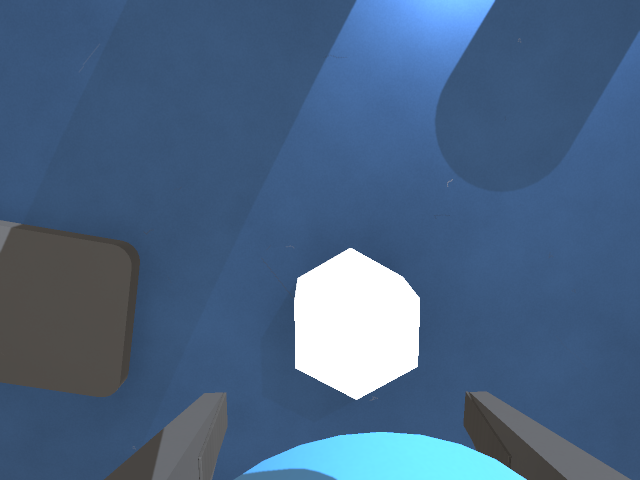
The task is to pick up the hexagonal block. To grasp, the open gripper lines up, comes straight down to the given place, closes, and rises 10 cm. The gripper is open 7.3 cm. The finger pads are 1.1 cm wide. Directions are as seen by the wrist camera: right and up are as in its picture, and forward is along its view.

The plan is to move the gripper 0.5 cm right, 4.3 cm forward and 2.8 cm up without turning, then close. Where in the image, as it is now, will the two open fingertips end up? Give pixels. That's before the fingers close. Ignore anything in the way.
[263, 297] and [441, 297]

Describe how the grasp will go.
It's held firmly, and lifts cleanly.

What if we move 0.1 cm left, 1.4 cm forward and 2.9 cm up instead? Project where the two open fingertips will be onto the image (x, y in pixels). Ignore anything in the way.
[233, 308] and [448, 308]
